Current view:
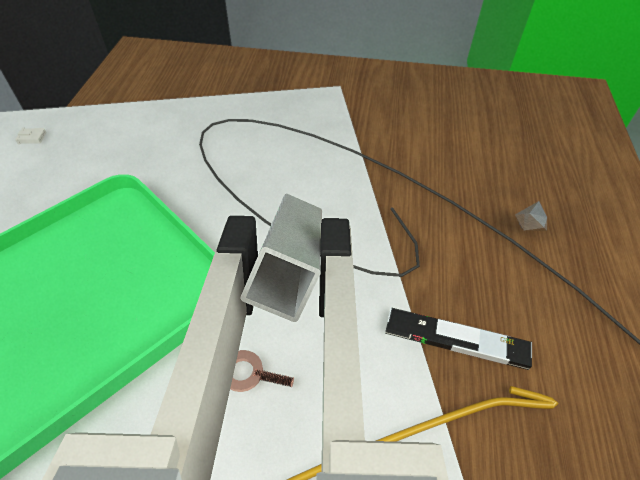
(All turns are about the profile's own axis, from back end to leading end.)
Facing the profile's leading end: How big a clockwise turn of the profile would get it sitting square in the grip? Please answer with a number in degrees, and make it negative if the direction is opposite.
23
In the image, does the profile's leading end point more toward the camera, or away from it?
away
